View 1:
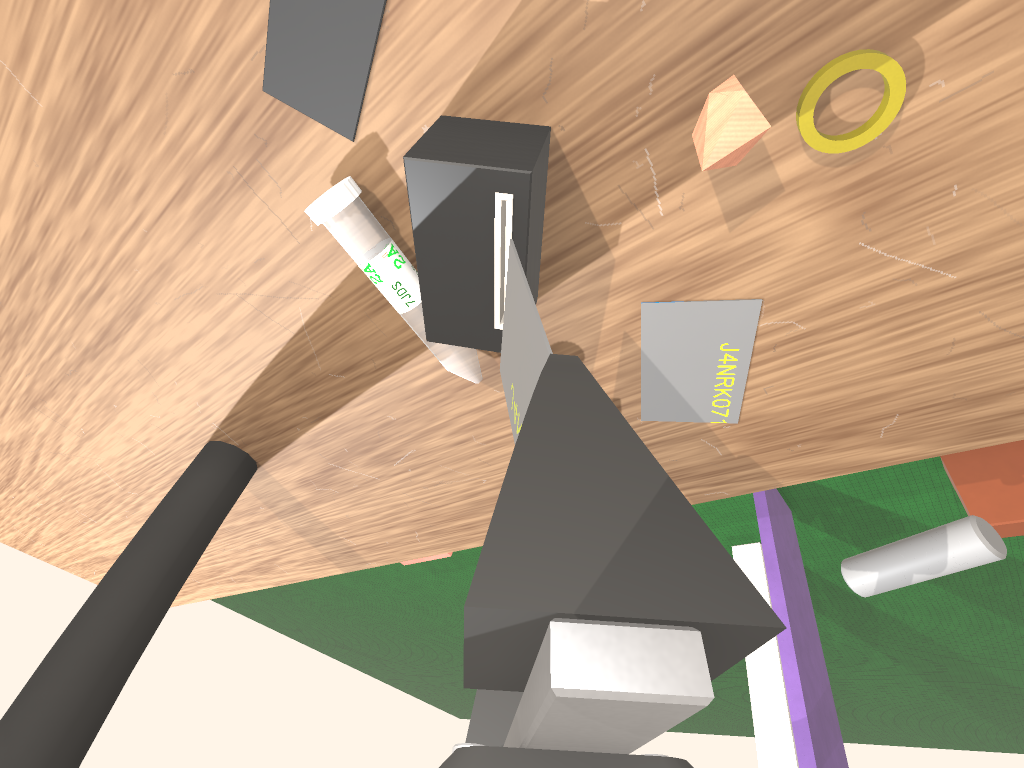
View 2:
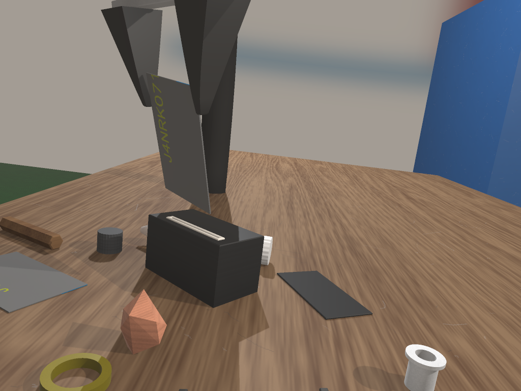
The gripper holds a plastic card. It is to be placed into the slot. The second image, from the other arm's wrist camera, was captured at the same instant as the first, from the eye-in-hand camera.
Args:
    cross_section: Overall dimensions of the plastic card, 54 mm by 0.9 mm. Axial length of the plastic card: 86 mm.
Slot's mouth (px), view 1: [502, 270]
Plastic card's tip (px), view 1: [505, 310]
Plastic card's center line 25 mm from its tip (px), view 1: [515, 350]
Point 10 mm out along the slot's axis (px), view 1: [496, 284]
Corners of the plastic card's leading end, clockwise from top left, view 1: [509, 242], [512, 242], [502, 366], [499, 366]
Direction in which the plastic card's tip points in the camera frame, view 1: [-0.15, -0.63, 0.76]
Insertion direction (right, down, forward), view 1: [0.19, -0.70, 0.69]
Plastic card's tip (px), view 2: [186, 200]
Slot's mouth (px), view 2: [193, 226]
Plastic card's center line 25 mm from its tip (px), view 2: [182, 168]
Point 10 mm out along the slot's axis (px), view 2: [195, 213]
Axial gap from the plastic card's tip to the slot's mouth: 19.2 mm
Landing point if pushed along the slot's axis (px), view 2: [184, 226]
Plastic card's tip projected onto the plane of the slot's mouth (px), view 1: [515, 280]
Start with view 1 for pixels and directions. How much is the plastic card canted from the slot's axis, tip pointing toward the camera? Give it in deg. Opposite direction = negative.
-12
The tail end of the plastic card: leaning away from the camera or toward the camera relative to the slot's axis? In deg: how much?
12 deg toward
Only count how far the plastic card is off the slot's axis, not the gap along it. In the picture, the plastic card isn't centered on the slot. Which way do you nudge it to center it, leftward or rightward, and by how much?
Leftward, 6.2 mm
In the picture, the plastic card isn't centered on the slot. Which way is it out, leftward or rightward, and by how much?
Rightward, 6.2 mm
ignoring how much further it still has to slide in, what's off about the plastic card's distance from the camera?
it's too far
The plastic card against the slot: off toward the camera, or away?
away
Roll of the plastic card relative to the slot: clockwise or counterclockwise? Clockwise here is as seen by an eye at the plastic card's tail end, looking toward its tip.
Clockwise
